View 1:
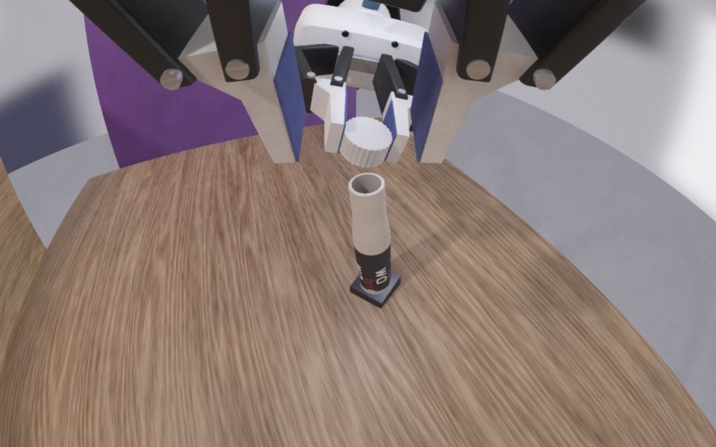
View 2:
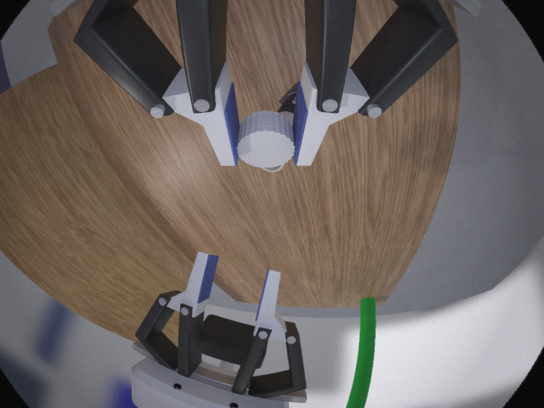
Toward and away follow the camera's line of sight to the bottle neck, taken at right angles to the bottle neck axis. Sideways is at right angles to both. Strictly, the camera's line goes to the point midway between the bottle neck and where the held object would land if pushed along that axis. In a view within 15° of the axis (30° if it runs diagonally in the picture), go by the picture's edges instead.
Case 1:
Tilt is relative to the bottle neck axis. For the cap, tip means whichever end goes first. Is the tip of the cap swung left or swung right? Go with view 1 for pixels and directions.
It's swung left.

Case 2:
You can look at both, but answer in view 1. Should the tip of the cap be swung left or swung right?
It should be swung right.

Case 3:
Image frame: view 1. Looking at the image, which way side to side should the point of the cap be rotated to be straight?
Right

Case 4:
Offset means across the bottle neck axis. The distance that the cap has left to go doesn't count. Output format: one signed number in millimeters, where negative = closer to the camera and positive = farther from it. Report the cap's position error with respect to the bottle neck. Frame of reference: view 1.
22.4

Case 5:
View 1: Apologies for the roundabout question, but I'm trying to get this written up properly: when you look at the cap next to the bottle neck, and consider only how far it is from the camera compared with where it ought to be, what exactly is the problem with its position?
It's too far from the camera

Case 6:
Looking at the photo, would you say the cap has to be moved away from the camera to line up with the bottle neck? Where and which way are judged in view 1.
No

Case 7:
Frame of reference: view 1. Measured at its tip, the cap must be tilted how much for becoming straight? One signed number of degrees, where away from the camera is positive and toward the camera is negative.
-13°

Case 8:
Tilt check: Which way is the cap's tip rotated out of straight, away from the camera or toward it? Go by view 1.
The tip is rotated 13° away from the camera.
